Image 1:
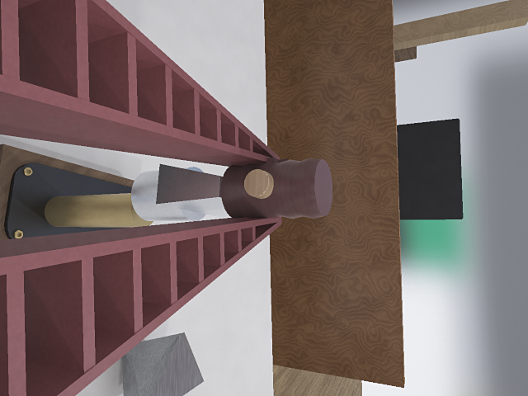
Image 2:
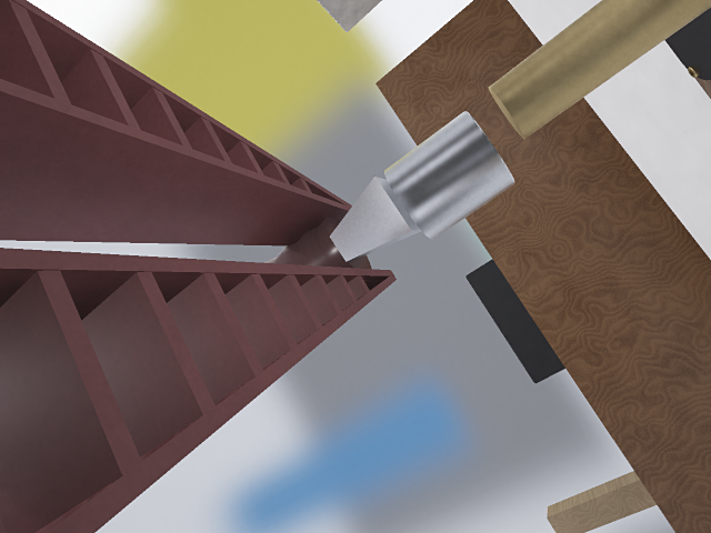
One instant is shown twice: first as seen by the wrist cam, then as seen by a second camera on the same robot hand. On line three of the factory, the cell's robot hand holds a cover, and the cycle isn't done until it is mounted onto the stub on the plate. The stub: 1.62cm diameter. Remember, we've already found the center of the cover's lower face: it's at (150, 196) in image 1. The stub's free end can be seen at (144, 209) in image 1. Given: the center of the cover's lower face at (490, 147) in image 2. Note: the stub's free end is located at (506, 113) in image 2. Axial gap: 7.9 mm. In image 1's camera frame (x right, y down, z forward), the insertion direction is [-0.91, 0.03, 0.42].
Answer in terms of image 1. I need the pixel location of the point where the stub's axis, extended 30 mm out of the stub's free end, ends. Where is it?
(198, 208)

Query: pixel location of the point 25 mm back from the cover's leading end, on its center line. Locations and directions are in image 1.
(195, 193)

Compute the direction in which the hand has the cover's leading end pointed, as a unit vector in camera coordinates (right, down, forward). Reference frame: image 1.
[-0.89, 0.03, 0.46]

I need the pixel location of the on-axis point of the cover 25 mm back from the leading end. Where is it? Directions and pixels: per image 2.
(408, 205)

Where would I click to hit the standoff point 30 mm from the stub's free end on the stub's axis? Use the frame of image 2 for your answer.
(411, 183)

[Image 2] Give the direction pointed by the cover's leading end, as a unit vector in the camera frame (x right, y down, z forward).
[0.79, -0.54, -0.28]

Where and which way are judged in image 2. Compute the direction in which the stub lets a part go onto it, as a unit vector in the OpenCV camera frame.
[0.77, -0.54, -0.33]

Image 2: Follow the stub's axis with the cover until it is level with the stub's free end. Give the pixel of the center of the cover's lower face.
(518, 127)

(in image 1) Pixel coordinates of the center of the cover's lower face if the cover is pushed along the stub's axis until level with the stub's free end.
(136, 196)

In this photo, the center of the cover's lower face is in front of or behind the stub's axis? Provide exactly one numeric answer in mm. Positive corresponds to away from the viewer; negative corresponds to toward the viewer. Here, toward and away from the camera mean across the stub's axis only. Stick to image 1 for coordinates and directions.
-4.5

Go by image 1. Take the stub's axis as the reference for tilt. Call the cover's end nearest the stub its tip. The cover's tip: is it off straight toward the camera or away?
Away, by 3°.

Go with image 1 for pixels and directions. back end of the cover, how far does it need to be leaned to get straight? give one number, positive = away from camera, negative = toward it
+3°

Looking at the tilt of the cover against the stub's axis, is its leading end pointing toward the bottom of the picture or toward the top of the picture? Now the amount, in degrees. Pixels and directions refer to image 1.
0°

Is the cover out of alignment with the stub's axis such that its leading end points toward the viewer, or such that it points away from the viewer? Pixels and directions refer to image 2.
away
